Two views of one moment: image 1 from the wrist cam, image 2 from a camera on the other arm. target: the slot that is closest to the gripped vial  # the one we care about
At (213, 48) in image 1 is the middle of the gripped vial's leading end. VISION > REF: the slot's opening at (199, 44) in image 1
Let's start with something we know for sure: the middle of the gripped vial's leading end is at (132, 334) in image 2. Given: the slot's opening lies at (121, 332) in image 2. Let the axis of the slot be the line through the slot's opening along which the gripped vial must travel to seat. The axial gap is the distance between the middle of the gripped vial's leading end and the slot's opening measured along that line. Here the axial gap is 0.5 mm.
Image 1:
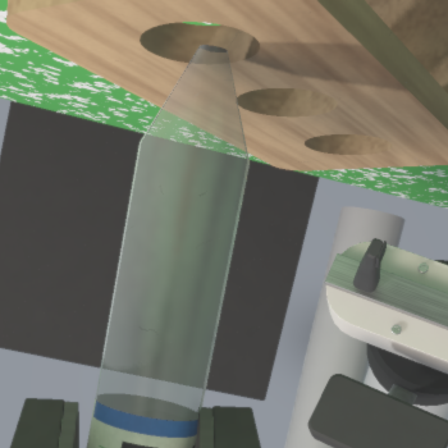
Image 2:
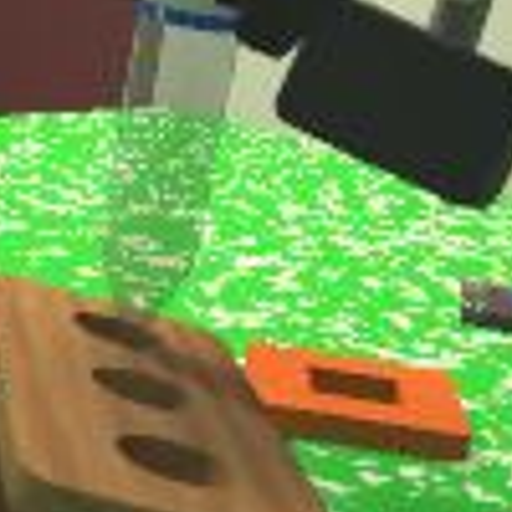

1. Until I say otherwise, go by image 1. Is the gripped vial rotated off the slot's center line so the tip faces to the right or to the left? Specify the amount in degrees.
5.6° right
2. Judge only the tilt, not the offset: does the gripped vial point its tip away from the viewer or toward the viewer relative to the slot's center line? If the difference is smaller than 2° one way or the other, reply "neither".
toward
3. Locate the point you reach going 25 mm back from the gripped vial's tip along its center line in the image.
(182, 219)
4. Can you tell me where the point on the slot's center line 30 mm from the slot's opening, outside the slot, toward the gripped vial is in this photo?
(181, 249)
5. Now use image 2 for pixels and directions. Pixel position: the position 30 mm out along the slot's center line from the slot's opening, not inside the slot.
(175, 166)
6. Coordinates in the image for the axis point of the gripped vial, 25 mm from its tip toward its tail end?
(158, 193)
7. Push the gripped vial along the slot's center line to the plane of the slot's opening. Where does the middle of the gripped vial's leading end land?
(131, 336)
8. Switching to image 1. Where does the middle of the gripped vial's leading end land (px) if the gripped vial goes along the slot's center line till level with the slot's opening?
(213, 45)
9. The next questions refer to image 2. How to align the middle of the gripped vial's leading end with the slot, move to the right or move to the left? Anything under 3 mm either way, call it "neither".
neither
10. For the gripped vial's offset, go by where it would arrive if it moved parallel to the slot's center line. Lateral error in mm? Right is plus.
2.0 mm
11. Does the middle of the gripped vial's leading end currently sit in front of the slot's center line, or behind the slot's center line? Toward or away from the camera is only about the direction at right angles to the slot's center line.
in front
